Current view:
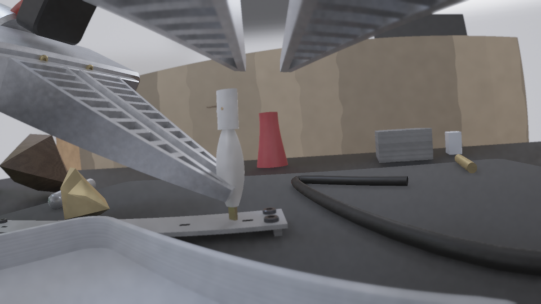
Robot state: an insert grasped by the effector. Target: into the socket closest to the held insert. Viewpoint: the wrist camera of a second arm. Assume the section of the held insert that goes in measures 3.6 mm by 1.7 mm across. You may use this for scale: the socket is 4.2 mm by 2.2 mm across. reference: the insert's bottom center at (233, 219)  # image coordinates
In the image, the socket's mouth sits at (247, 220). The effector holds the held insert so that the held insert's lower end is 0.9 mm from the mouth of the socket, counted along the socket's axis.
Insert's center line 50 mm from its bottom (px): (226, 90)
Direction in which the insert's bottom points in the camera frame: [0.04, 1.00, 0.09]
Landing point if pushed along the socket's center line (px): (233, 221)
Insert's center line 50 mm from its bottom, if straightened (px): (221, 91)
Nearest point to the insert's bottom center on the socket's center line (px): (247, 218)
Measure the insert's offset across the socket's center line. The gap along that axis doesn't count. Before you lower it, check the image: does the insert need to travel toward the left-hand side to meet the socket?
No
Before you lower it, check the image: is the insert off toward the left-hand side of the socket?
Yes
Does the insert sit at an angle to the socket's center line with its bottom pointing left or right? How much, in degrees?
Left, 2°
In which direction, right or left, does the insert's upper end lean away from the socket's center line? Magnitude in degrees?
Right, 2°
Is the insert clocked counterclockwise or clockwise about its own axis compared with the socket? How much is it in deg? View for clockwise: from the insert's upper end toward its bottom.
Hard to tell from this view: somewhere between 47° clockwise and 4° counterclockwise. I'd look again from closer, or from another side.
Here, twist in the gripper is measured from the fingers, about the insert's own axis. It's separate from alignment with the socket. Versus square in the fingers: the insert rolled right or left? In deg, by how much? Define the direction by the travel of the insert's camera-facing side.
Unclear from this view: probably between 55° left and 4° left. I'd look again from closer, or from another side.
